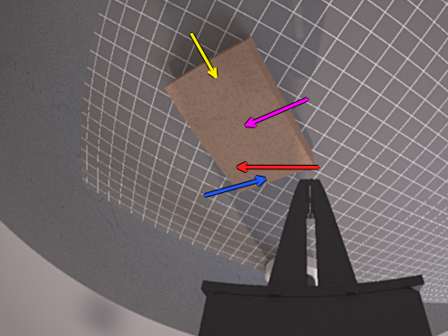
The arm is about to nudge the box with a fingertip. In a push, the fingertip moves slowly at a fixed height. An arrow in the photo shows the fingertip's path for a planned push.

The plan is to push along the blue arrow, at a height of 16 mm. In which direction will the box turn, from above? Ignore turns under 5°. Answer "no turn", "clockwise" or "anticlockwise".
anticlockwise
